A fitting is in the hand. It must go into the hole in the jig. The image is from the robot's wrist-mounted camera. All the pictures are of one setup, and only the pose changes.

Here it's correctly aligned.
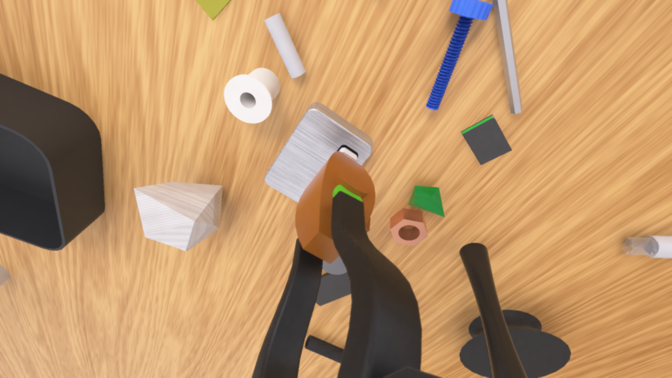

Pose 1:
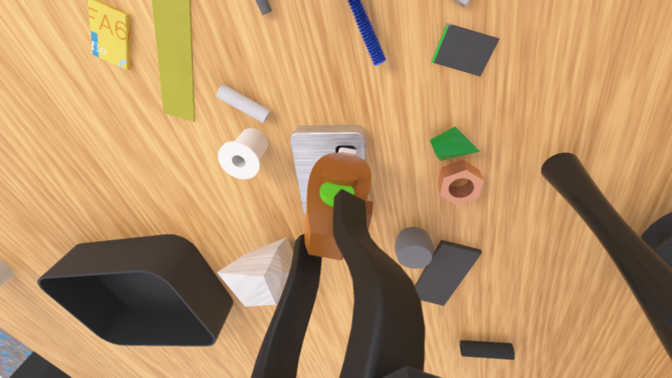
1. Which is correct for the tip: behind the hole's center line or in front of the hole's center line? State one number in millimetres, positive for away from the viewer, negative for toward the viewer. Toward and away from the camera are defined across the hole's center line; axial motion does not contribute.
-1
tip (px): [347, 156]
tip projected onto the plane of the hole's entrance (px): [348, 154]
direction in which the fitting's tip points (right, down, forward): [0.15, -0.58, 0.80]
